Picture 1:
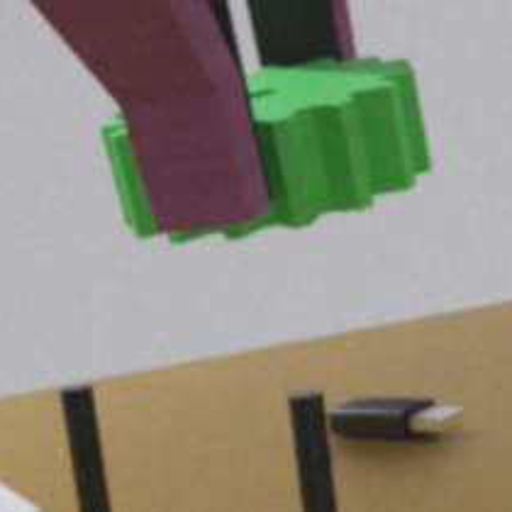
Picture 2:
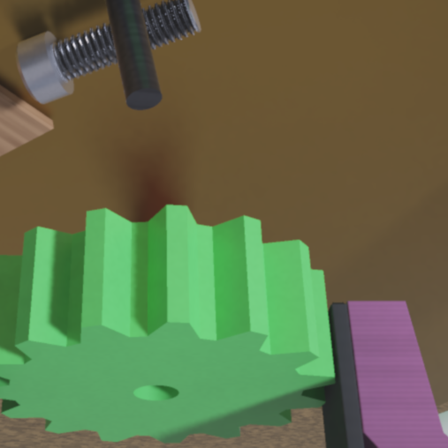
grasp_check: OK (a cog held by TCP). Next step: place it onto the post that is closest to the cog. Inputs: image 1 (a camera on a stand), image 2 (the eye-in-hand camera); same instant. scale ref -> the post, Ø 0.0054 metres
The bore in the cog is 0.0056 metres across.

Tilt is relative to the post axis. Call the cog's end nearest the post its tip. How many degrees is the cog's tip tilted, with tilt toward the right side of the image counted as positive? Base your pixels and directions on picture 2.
10°
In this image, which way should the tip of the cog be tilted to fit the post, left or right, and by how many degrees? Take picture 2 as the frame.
Left, 10 degrees
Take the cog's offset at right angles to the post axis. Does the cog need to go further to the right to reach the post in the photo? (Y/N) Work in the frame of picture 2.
Y
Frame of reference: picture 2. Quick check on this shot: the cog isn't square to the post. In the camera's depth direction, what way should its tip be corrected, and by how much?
Toward the camera, 3°
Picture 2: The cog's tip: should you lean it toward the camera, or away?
toward
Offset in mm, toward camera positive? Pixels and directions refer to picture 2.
-1 mm
